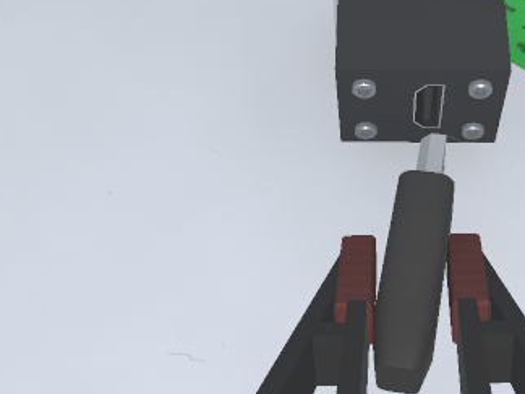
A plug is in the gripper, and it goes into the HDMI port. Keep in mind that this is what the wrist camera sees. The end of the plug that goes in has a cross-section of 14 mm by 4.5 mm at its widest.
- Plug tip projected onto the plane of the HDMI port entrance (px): (430, 81)
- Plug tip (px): (433, 154)
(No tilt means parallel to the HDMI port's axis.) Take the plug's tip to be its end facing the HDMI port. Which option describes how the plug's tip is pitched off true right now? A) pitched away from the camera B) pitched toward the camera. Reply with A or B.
A
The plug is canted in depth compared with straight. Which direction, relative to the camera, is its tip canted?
Away from the camera
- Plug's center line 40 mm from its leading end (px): (400, 362)
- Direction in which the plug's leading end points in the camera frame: [0.15, -0.83, 0.53]
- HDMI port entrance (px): (428, 107)
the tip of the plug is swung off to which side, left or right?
right
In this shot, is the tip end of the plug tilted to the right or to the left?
It's tilted to the right.
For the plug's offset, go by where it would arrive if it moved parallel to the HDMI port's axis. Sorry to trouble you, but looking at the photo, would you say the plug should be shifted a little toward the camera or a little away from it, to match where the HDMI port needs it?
away
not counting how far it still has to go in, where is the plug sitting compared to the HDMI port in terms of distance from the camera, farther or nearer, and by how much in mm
nearer, 8.9 mm
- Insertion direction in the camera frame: [-0.01, -0.87, 0.50]
